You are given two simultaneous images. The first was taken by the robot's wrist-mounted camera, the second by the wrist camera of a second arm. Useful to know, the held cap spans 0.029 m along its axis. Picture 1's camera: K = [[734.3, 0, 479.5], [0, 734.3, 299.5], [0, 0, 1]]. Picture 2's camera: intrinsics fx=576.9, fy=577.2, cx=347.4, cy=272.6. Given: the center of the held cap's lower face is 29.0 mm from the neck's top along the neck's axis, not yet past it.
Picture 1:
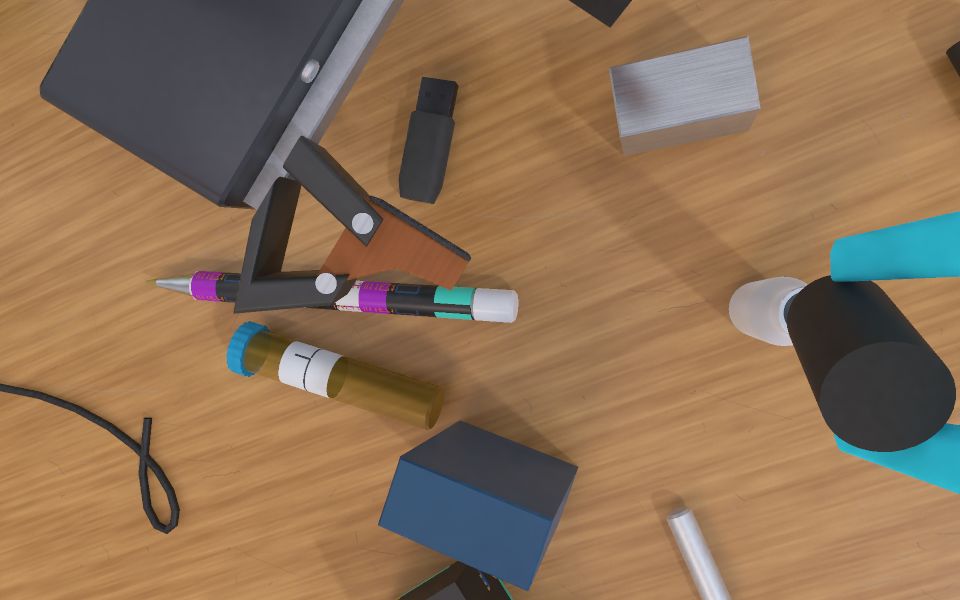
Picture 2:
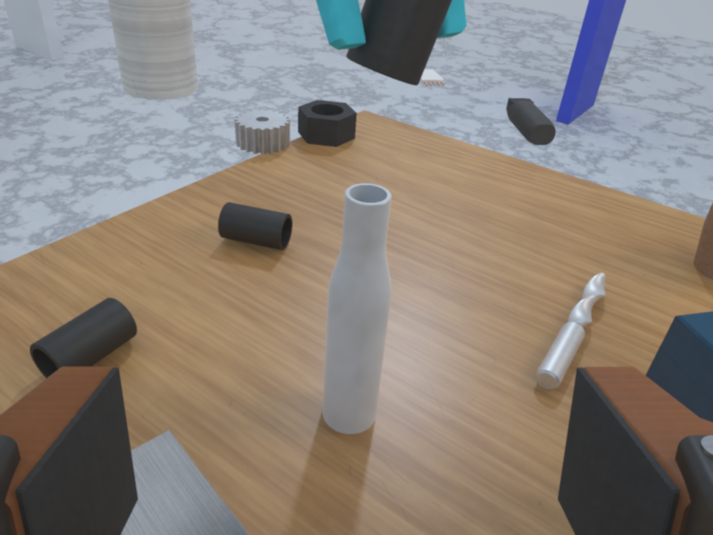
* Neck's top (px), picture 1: (807, 313)
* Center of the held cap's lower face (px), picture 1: (838, 319)
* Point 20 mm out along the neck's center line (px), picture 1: (829, 315)
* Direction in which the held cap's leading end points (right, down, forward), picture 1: [0.23, -0.34, 0.91]
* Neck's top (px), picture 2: (368, 193)
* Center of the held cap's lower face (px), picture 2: (382, 71)
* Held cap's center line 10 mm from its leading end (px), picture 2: (400, 23)
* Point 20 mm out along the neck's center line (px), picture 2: (375, 112)
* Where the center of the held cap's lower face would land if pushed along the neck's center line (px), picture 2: (371, 193)
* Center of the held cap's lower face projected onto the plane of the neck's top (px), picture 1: (805, 315)

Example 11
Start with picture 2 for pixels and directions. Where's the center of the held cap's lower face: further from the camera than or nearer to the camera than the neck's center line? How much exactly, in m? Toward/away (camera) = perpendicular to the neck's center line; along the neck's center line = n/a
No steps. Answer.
0.0000 m

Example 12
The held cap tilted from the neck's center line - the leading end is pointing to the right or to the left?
Left

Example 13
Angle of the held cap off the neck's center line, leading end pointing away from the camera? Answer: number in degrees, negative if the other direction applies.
-12

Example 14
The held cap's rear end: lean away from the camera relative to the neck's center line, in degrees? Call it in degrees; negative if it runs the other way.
12

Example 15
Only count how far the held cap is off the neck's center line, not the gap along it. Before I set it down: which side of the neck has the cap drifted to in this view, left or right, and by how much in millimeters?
Right, 0.7 millimeters

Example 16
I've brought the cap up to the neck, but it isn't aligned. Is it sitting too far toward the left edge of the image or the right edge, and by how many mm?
The right edge, 0.7 mm

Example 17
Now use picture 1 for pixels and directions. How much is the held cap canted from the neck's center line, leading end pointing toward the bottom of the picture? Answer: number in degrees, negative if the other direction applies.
-20

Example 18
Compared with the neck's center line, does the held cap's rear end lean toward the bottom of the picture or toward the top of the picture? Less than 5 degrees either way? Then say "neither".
Down
